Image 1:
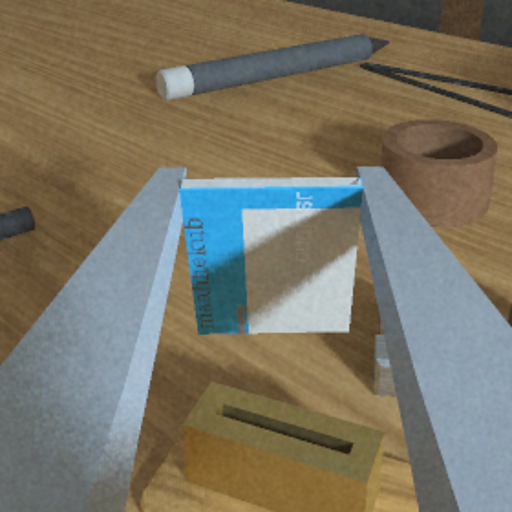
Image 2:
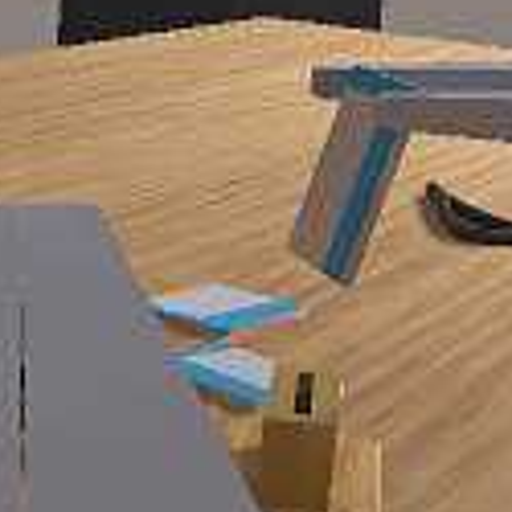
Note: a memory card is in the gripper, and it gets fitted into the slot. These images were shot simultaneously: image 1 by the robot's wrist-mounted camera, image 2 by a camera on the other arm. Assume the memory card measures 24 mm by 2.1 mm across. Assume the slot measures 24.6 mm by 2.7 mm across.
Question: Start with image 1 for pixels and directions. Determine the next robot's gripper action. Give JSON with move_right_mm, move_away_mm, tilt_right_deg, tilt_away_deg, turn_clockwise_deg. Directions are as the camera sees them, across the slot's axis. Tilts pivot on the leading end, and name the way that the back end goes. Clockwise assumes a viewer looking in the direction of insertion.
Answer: {"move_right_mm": 1.6, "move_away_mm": -0.6, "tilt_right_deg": 0, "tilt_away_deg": 16, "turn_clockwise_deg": 23}
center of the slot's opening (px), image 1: (283, 428)
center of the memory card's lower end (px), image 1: (273, 328)
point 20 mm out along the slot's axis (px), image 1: (283, 335)
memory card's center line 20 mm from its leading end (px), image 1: (272, 244)
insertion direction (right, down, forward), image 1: [-0.01, 0.91, 0.41]
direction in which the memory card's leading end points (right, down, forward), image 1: [-0.01, 0.76, 0.64]
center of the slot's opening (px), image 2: (304, 393)
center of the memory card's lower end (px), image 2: (317, 267)
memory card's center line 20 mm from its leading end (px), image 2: (362, 149)
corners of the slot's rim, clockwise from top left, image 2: (298, 372), (314, 373), (310, 415), (292, 413)
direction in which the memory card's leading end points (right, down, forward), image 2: [-0.34, 0.93, 0.10]
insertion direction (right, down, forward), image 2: [-0.08, 0.98, 0.16]
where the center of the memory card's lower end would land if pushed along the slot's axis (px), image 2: (304, 395)
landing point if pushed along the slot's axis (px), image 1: (273, 425)

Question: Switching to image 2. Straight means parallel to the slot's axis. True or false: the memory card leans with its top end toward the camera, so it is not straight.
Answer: False

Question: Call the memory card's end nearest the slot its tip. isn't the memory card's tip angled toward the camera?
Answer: yes

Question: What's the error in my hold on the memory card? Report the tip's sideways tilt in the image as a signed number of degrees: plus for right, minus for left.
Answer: -15°
